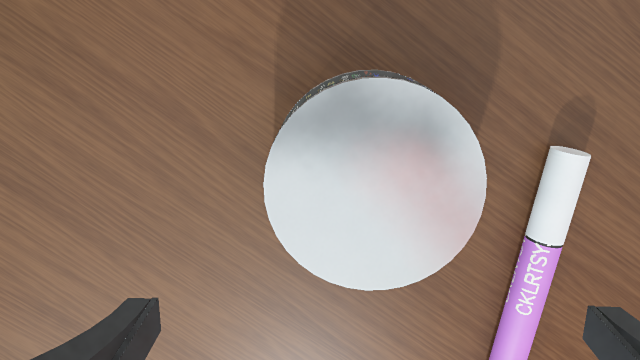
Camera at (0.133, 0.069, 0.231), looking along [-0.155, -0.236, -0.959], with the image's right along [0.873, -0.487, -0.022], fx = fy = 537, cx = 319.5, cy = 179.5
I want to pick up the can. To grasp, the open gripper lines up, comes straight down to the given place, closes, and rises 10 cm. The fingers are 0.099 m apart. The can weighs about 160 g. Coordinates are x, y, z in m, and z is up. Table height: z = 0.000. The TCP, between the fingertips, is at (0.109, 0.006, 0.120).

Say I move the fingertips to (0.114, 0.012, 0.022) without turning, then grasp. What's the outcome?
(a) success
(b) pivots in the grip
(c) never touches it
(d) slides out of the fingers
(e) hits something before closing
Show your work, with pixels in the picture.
Open fingertips: (238, 170) and (483, 174)
Their height above the table: 0.022 m
Way in: clear.
The fingers overlap it by 0.013 m from their tips.
Width at the pads: 0.084 m
Once gripped, the pads press on it head-on.
Weight: about 160 g
Center of mass: (371, 177), 0.003 m horizontally from the middle of where it's gripped
The pads can hold that.
Answer: a
